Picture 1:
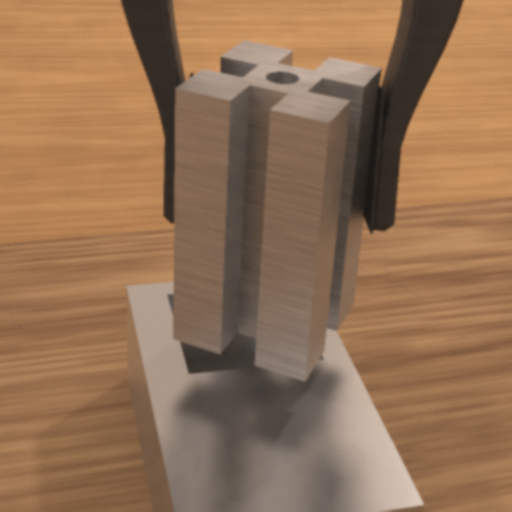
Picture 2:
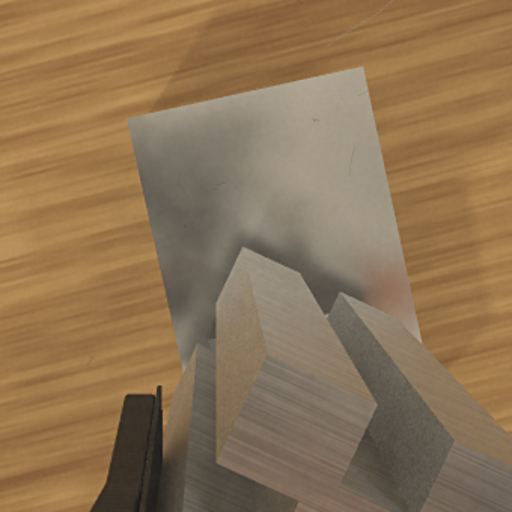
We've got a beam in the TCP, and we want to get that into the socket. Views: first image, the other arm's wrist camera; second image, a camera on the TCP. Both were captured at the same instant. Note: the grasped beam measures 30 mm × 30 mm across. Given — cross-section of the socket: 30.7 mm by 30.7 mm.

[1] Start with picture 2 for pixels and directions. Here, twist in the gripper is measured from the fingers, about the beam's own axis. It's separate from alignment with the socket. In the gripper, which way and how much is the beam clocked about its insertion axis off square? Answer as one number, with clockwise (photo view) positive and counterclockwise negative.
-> 24°
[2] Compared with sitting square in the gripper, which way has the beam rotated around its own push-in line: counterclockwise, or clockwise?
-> It has rotated clockwise, by 24 degrees.
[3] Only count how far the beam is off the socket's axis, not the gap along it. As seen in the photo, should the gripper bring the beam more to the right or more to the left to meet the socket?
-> It should bring it more to the right.
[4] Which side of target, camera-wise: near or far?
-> Near.
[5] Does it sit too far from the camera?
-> No.
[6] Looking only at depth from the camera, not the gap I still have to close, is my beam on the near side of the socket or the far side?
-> It's on the near side.
